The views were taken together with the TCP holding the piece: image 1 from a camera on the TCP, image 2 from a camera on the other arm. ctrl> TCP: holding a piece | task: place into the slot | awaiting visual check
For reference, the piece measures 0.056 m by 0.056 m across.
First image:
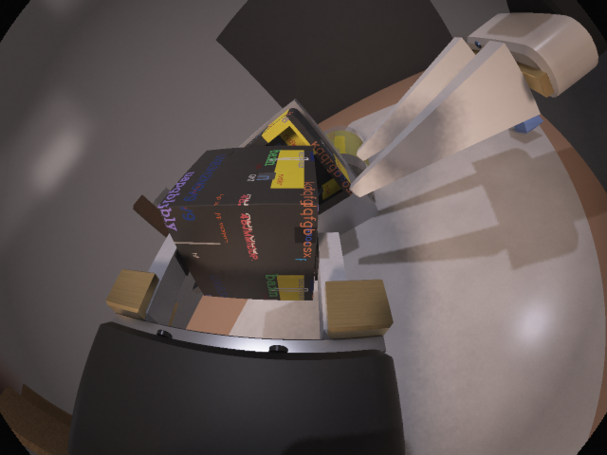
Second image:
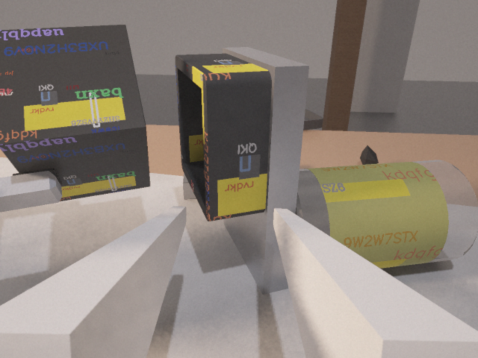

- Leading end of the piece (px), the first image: [262, 192]
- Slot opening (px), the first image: [284, 184]
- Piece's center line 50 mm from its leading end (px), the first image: [244, 259]
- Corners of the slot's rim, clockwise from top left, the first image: [227, 179], [289, 125], [343, 191], [281, 230]
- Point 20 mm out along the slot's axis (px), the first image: [281, 199]
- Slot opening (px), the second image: [190, 133]
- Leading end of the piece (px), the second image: [139, 111]
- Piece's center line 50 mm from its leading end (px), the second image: [26, 124]
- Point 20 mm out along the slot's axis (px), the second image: [151, 136]
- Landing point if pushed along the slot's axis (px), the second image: [188, 108]
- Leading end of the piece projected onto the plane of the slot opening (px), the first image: [268, 174]

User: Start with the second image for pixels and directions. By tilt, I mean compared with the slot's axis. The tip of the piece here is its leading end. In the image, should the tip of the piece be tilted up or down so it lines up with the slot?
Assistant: down

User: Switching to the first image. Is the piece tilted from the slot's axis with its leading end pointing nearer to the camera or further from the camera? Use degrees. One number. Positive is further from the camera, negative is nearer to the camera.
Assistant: -1

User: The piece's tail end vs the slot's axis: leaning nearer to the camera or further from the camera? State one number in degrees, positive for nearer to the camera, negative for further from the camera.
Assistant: -1
